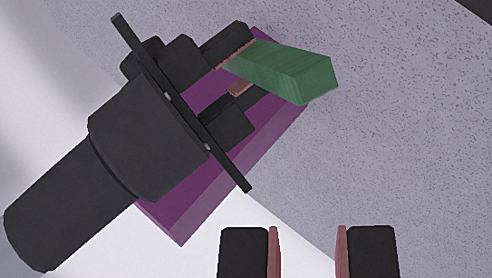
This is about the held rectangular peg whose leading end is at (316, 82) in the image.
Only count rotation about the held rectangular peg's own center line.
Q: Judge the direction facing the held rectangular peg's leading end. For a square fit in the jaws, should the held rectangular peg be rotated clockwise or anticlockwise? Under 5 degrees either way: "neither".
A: anticlockwise
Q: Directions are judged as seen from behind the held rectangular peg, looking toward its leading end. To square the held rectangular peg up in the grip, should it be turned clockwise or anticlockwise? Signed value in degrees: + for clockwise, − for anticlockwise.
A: +13
